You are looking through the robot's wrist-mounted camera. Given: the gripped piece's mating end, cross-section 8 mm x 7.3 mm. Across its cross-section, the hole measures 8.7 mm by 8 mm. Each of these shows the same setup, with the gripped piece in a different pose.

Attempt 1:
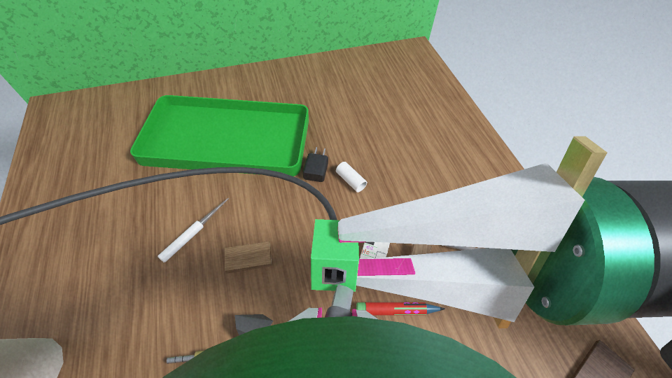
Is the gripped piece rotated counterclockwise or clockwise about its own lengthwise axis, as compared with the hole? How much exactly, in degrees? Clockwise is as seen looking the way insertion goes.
Clockwise, 11°

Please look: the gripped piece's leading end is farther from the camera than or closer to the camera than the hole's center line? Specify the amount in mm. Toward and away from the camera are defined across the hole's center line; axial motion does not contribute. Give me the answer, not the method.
Farther, 8 mm

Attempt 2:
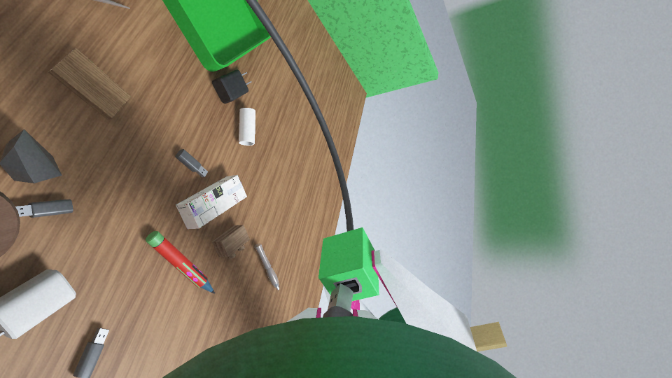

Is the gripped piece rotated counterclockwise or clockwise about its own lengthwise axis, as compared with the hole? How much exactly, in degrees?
Counterclockwise, 36°

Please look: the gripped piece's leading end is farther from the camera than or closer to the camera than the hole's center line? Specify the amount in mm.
Farther, 2 mm

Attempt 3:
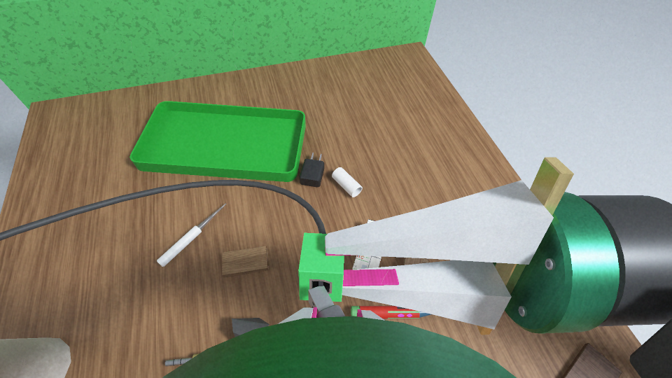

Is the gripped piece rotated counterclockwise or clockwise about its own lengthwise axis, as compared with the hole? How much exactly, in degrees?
0°

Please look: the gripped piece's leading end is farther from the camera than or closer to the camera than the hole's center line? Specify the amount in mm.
Closer, 4 mm

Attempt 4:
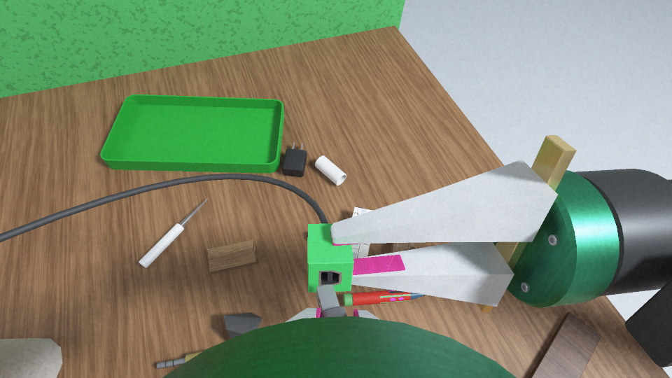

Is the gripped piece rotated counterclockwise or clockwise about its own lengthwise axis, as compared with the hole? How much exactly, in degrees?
0°

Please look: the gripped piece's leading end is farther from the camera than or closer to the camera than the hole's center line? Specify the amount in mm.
0 mm

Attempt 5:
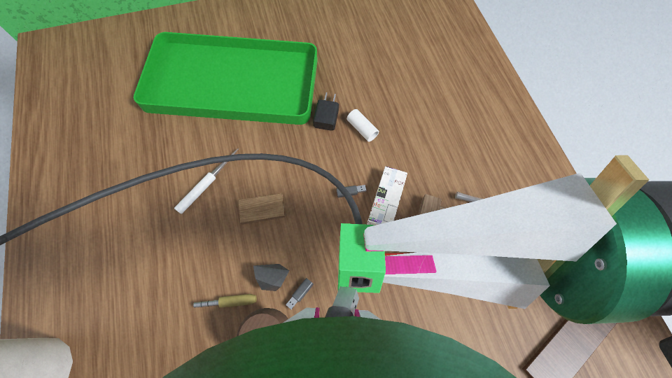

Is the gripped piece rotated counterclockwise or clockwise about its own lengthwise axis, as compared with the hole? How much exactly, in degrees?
Counterclockwise, 19°

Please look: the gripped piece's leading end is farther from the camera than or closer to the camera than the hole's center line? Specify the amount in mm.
Closer, 1 mm

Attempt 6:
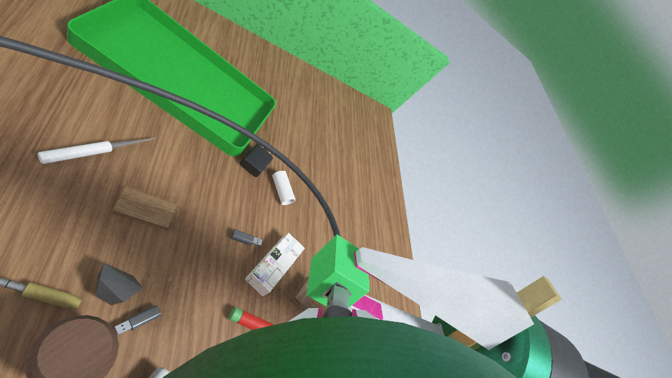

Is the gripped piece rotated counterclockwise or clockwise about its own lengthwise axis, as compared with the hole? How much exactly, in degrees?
Counterclockwise, 17°

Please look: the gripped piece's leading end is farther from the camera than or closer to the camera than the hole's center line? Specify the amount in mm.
Closer, 2 mm

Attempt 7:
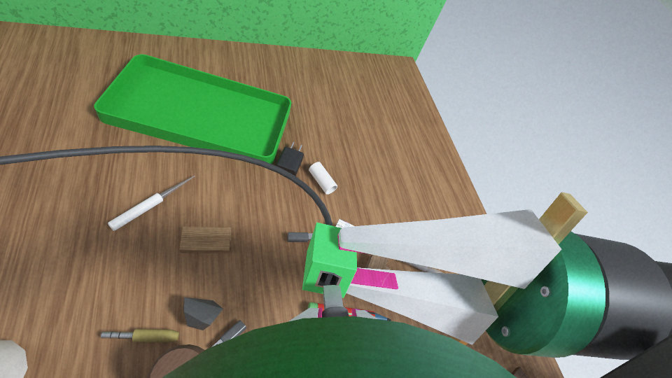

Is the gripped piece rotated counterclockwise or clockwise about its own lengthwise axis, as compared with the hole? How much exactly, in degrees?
Counterclockwise, 13°

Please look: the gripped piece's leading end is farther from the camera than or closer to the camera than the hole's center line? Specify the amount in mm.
Farther, 1 mm

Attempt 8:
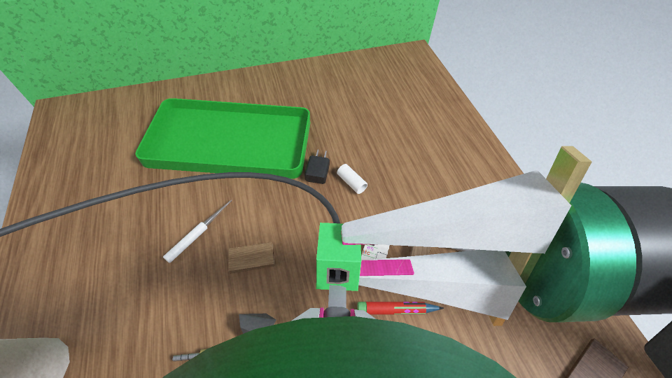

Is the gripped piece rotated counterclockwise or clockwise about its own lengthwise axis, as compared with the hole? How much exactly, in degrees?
0°

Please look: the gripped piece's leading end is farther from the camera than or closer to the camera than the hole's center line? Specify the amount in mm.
0 mm
